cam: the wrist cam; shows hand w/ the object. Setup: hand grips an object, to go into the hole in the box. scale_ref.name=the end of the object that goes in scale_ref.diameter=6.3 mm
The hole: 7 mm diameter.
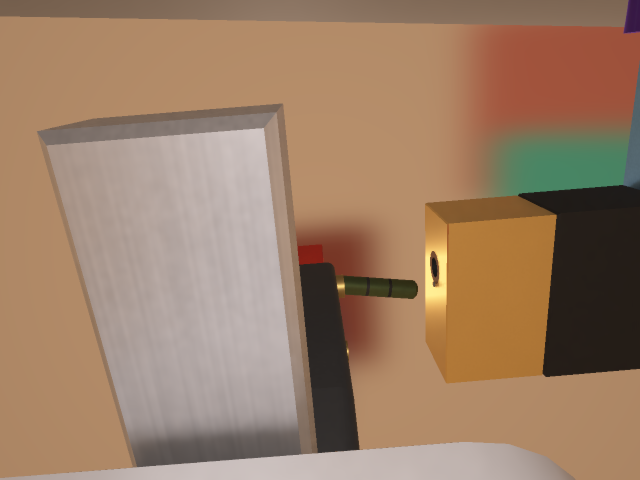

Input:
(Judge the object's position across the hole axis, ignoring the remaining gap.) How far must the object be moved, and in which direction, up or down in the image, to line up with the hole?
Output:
7.1 mm up
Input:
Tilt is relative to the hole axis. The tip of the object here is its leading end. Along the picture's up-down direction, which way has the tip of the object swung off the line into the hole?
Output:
Downward
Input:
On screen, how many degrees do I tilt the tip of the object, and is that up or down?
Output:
8°, up
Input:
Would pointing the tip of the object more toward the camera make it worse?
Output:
No
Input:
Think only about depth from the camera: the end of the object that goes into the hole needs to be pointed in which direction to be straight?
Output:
Toward the camera
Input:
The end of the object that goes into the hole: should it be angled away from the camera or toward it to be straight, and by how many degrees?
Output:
Toward the camera, 5°
